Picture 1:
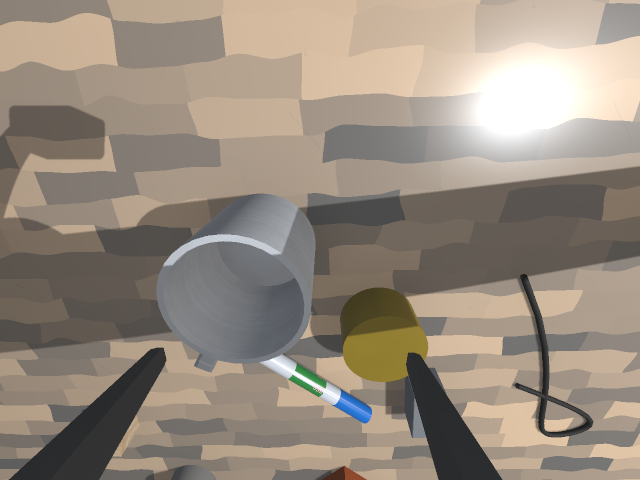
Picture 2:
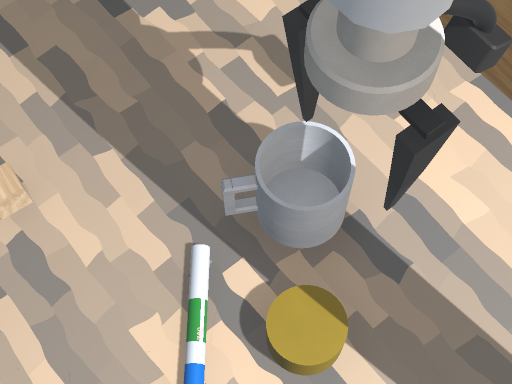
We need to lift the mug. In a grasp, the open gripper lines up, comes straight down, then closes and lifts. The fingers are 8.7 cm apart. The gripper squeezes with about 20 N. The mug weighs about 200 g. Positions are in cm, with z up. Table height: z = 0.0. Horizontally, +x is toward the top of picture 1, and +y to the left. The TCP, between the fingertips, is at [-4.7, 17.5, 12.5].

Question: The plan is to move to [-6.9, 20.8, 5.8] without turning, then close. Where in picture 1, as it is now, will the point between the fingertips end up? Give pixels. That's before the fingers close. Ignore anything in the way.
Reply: [247, 299]

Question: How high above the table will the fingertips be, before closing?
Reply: 5.8 cm

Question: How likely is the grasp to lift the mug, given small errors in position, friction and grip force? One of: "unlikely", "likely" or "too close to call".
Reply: likely

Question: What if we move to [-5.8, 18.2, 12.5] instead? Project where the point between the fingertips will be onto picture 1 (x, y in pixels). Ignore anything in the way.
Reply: [269, 379]

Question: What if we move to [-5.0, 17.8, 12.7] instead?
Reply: [277, 366]

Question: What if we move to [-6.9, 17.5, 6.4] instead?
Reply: [300, 306]

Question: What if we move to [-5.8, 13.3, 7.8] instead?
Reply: [378, 305]

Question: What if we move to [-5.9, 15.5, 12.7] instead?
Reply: [341, 385]

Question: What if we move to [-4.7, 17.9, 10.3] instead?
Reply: [283, 317]

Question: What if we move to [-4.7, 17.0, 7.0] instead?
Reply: [307, 278]

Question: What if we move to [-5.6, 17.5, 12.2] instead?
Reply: [287, 368]
